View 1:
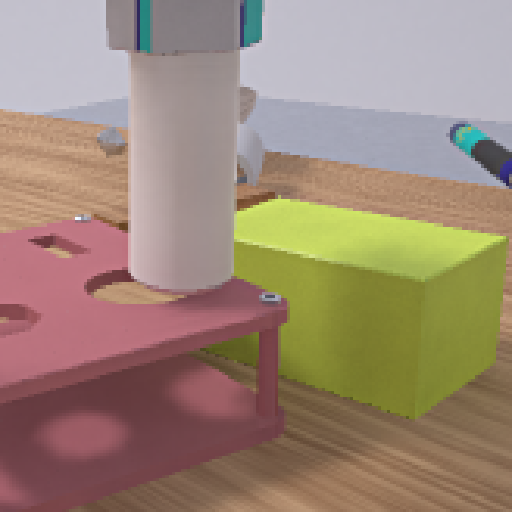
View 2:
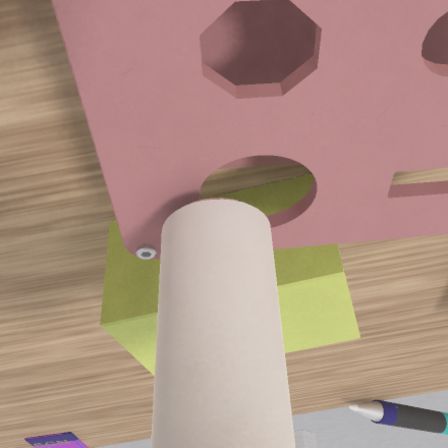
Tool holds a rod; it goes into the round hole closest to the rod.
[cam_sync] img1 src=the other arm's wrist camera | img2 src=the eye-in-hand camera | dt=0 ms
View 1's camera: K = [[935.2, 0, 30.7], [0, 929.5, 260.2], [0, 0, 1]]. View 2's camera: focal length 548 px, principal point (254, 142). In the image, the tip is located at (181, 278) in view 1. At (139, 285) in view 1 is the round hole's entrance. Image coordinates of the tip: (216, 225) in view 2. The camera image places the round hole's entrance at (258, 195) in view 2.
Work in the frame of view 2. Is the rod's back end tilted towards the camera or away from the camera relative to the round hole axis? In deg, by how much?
0°
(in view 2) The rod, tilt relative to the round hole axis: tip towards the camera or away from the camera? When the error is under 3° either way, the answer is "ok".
ok
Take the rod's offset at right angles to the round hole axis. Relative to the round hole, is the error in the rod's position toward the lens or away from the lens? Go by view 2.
Away from the lens
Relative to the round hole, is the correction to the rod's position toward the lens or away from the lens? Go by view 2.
Toward the lens
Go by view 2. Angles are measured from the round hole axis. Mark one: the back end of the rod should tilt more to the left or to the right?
right
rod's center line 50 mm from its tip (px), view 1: (183, 83)
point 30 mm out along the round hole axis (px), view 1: (136, 175)
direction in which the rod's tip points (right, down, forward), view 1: [0.04, 0.94, 0.33]
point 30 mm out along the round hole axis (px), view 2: (274, 311)
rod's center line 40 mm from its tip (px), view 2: (221, 397)
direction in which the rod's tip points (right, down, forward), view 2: [-0.07, -0.72, 0.69]
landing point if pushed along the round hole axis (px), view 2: (215, 213)
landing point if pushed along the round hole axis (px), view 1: (181, 291)
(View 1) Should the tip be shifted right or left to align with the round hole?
left
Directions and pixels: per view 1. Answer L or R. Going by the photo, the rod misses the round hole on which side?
R
